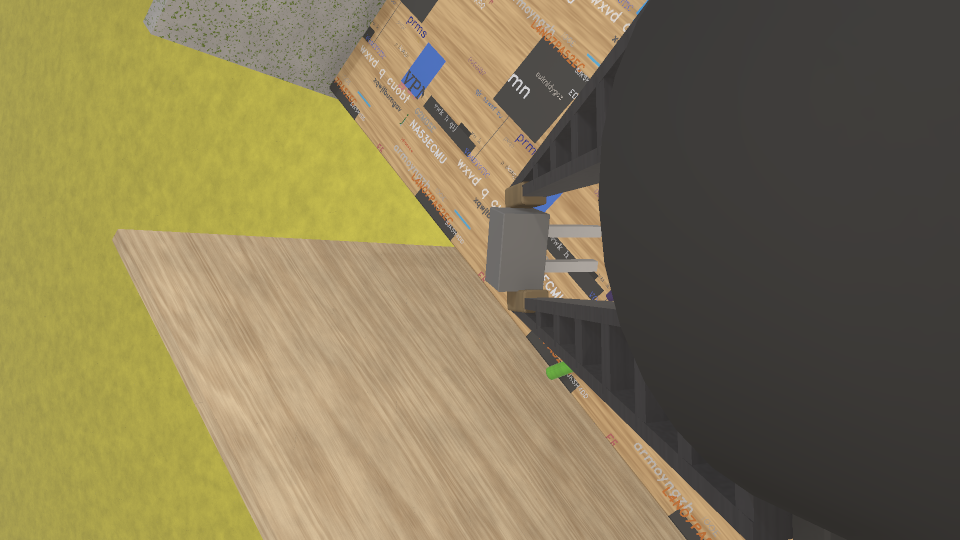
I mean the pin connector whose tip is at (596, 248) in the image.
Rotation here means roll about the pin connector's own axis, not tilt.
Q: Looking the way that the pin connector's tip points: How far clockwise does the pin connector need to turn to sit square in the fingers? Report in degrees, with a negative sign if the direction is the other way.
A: -15
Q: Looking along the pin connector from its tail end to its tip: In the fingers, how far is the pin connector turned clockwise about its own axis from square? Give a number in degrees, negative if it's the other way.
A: 15
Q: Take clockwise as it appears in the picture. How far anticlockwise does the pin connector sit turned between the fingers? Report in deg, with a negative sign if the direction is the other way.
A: -15
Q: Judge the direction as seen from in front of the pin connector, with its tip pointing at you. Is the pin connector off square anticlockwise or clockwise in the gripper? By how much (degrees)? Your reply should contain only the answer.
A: 15 deg anticlockwise
